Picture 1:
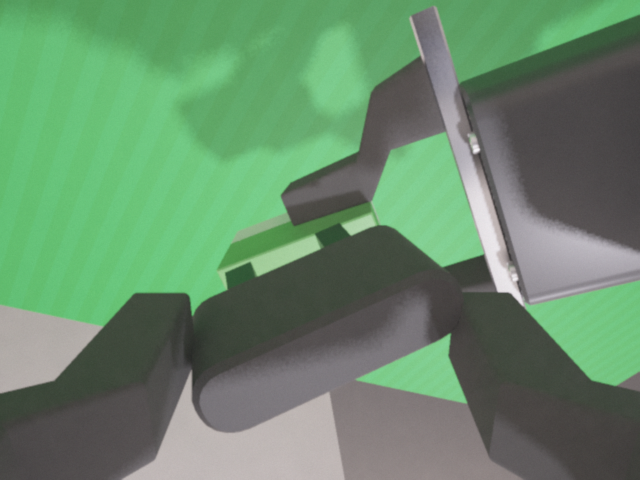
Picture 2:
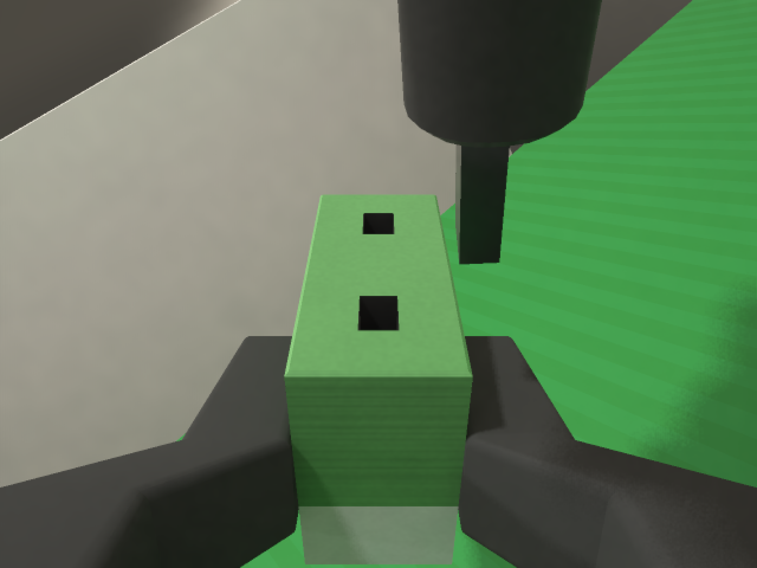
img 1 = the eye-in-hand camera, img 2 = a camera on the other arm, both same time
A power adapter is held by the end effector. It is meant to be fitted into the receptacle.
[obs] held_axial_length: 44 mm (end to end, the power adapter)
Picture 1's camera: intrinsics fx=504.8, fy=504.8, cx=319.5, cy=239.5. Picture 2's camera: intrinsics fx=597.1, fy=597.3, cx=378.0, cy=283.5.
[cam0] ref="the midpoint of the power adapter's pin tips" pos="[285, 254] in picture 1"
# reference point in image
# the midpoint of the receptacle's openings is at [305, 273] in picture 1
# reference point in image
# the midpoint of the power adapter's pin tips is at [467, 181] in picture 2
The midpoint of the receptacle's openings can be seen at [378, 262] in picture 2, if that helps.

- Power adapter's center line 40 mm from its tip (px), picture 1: [328, 342]
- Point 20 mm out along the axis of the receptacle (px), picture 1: [301, 310]
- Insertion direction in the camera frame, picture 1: [0.03, -0.34, 0.94]
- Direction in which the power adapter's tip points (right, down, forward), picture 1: [-0.23, -0.32, 0.92]
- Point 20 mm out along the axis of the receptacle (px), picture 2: [378, 103]
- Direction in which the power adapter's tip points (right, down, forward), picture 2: [0.09, 0.68, 0.72]
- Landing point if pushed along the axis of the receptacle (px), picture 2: [461, 261]
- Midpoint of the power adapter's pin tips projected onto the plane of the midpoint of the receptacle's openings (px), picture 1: [289, 237]
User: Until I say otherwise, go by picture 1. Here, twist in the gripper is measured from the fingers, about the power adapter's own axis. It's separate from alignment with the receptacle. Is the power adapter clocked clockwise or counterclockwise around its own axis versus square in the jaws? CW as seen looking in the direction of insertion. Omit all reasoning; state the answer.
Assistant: Counterclockwise
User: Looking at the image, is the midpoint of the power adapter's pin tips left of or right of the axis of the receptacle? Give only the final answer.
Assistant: Left
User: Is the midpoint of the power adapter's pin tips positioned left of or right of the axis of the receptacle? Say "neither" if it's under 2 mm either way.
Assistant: Left
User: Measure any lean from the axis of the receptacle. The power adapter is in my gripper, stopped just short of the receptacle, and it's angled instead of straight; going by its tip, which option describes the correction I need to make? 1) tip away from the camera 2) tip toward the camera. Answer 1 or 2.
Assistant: 2
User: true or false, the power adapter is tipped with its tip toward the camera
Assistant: false
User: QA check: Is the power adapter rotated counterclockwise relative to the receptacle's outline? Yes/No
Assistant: No
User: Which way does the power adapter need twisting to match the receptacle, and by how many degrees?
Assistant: Counterclockwise, 2°
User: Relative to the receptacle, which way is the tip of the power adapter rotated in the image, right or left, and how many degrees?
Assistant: Left, 15 degrees
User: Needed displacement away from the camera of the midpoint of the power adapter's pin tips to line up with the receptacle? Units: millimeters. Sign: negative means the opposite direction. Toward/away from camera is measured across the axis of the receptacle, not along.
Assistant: 9
